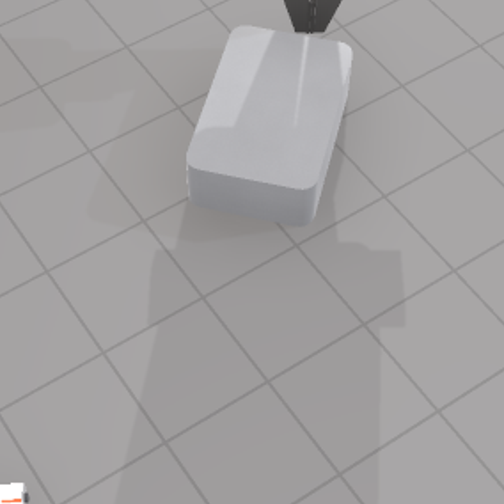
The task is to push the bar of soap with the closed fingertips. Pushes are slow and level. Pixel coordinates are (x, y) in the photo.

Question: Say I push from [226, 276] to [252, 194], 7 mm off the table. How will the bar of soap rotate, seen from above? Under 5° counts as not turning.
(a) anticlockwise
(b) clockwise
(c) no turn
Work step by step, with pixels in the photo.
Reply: In the photo, it goes mostly up.
The center of mass is at [271, 123]. Projected to the push's height, it's at [271, 132].
The push's line passes through the center of mass.
Pushing up, through the center of mass, slides it with almost no turn.
Answer: c
